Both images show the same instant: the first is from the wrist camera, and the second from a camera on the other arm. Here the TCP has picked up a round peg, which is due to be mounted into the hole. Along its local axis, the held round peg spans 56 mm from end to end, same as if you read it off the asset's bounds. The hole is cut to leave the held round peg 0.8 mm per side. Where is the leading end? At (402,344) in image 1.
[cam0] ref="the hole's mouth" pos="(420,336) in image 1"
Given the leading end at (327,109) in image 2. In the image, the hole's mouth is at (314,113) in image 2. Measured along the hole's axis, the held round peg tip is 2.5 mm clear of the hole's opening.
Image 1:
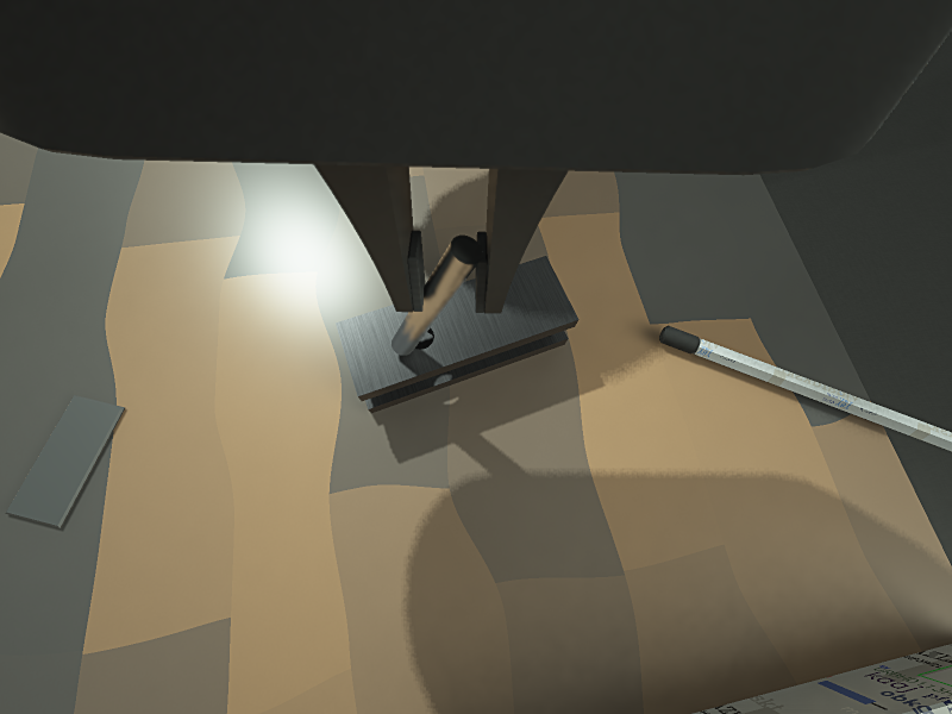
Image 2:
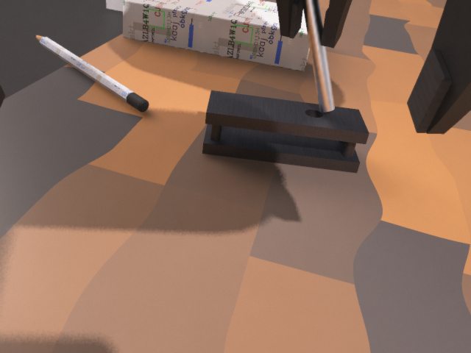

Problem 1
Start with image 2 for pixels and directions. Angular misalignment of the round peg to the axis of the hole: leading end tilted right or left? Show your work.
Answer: Leading end at (327,109)
50 mm back along its center line: (311,6)
If it were straight, that would be at (352,6)
The difference has a component of 40.7 px left
At about 2.24 px/mm, that's 40.7 / 2.24 = 18.2 mm
Its upper end leans asin(18.2 / 50) = 21° that way, so its leading end points right
Answer: right
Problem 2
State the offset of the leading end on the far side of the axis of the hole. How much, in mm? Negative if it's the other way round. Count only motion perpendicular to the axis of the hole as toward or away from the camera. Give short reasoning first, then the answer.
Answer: Image 2: leading end at (327,109), hole at (314,113)
Image 1: leading end at (402,344), hole at (420,336)
Let g be the gap along the axis, d the offset away from image 2's camera, and s the offset to the right in image 2
s ≈ 5.9 mm
In image 2 it looks 3.4 mm out along the axis: 0.92 g + 0.4 d - 0.01 s = 3.4
In image 1 it looks -1.3 mm out along the axis: 0.41 g - 0.91 d + 0.07 s = -1.3
Solving: g = 2.5 mm, d = 3.0 mm
Answer: +3.0
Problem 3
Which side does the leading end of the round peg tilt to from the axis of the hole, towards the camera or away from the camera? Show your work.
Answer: If it were straight, the round peg would be seen about 68° from end-on
It's seen about 71° from end-on
Its upper end leans 71 - 68 = 3° away from the camera, so its leading end points towards the camera
Answer: towards
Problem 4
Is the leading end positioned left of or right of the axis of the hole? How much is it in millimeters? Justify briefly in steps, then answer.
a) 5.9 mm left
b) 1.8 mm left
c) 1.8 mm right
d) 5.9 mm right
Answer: Leading end at (327,109), hole at (314,113)
Gap along the axis ≈ 2.5 mm
Pushed straight in, it lands at (326,113)
Its miss has a component of 11.9 px right
Scale that way ≈ 2.02 px/mm
Offset = 11.9 / 2.02 = 5.9 mm
Answer: d
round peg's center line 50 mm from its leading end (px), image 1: (457,263)
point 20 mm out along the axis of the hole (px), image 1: (414,309)
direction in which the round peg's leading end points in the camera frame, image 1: [-0.39, 0.35, 0.85]
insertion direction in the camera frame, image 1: [-0.03, 0.36, 0.93]
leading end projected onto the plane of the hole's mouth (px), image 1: (403,347)
